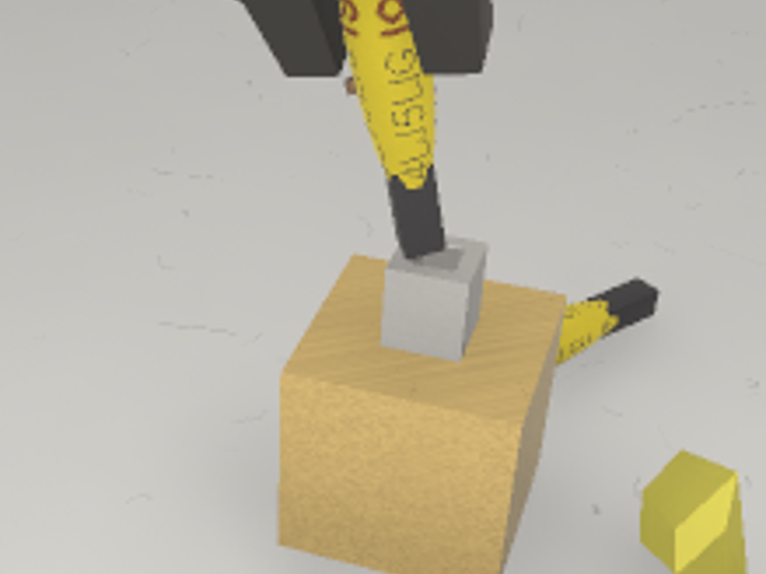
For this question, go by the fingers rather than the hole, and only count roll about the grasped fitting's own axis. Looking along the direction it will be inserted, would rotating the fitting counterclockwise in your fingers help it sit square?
No
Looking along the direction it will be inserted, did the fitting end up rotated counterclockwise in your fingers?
Yes
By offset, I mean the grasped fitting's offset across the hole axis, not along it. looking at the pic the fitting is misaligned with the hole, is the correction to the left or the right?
to the right
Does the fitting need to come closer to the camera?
No.
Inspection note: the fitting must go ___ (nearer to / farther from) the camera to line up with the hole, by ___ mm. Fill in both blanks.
Farther from, 3.1 mm
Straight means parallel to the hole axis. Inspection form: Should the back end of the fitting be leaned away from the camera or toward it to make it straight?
The back end should be leaned 6° away from the camera.
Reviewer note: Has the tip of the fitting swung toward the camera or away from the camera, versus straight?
The tip has swung 6° away from the camera.
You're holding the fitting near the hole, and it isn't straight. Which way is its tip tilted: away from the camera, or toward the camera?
away
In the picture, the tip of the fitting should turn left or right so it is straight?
left
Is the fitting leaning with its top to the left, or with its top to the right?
Top to the left
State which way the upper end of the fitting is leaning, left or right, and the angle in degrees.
Left, 12 degrees
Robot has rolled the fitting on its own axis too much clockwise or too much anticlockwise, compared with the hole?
anticlockwise
